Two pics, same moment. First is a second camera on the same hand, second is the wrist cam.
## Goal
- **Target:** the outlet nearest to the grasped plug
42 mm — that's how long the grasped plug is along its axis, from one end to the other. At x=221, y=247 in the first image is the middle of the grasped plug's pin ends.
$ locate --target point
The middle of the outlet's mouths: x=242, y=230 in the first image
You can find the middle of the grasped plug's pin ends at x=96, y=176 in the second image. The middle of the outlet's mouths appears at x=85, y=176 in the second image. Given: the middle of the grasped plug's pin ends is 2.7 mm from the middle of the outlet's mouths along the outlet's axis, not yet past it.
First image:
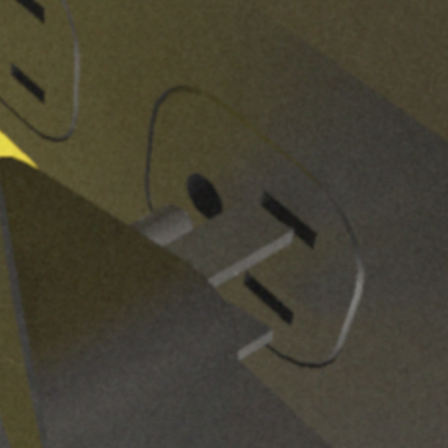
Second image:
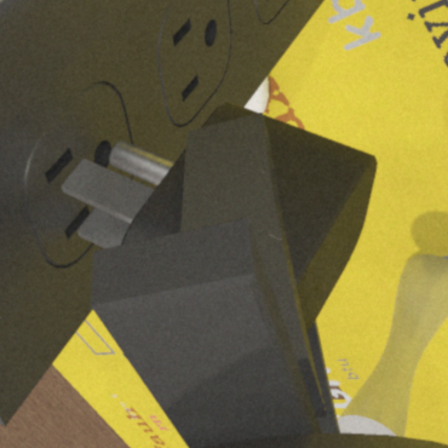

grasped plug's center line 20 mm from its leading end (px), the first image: x=75, y=331
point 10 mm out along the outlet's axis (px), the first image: x=165, y=276
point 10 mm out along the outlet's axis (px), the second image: x=133, y=188
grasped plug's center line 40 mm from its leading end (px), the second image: x=312, y=272
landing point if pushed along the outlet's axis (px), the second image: x=83, y=173
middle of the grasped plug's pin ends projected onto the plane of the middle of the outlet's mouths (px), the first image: x=242, y=235
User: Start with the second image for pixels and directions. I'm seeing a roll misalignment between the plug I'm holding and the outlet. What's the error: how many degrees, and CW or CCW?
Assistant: 9° CCW
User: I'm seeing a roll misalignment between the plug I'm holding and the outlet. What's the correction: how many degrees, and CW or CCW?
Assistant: 9° CW
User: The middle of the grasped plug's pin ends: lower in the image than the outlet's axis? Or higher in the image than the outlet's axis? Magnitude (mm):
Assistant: 0 mm
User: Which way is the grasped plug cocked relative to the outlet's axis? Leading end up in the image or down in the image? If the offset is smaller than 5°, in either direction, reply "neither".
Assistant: up
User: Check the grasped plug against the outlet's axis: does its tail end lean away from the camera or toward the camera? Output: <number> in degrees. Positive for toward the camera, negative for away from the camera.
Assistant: -4
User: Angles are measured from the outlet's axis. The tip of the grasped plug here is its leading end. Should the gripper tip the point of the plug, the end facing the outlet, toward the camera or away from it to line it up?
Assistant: Away from it
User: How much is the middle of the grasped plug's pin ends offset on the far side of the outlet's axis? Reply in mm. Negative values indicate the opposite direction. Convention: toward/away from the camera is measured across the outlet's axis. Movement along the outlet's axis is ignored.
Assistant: -1
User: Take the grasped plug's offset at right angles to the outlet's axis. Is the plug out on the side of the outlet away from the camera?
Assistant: No
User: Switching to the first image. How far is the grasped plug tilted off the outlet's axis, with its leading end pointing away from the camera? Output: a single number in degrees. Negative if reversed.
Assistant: +10
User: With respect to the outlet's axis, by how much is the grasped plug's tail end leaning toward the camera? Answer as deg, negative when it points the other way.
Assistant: +10
